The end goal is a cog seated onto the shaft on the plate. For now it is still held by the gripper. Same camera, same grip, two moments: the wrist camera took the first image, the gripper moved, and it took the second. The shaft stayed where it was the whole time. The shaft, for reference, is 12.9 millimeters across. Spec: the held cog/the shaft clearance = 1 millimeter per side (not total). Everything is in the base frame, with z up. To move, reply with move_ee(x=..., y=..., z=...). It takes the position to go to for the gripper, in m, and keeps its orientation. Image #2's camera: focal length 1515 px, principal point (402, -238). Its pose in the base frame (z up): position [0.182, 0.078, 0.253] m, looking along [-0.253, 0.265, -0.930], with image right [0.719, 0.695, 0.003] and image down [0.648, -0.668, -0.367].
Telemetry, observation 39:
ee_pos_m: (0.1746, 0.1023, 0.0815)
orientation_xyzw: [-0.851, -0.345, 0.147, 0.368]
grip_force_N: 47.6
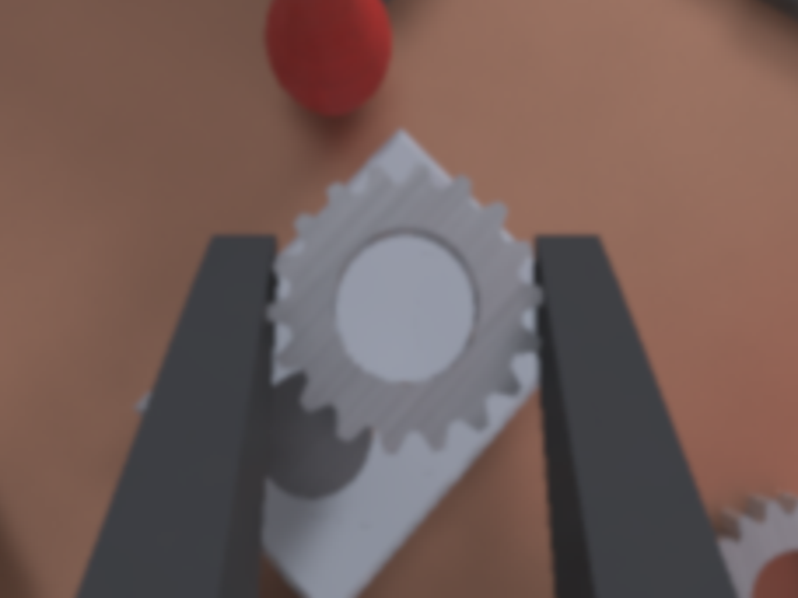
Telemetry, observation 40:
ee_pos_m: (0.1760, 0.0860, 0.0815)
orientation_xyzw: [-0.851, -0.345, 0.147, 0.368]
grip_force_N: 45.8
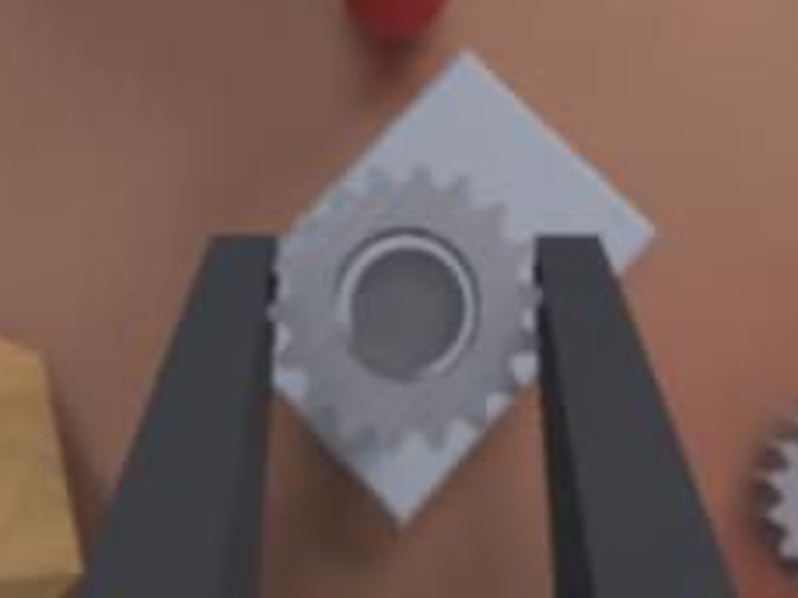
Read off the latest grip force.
45.8 N
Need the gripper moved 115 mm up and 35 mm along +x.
move_ee(x=0.2110, y=0.0860, z=0.1965)
